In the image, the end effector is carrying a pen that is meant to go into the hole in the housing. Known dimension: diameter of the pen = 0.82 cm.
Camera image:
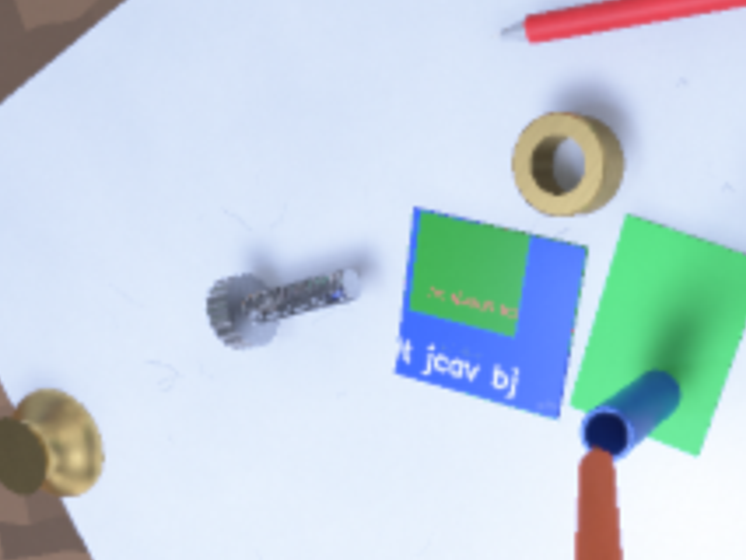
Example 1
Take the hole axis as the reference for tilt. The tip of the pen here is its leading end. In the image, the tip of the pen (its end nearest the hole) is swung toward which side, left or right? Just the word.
left
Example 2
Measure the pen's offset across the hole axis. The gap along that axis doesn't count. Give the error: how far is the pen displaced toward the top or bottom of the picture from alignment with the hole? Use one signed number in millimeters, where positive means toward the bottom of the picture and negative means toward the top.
+2 mm
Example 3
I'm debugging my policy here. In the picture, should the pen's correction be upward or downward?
Upward
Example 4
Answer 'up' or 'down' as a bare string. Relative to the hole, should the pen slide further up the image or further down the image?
up
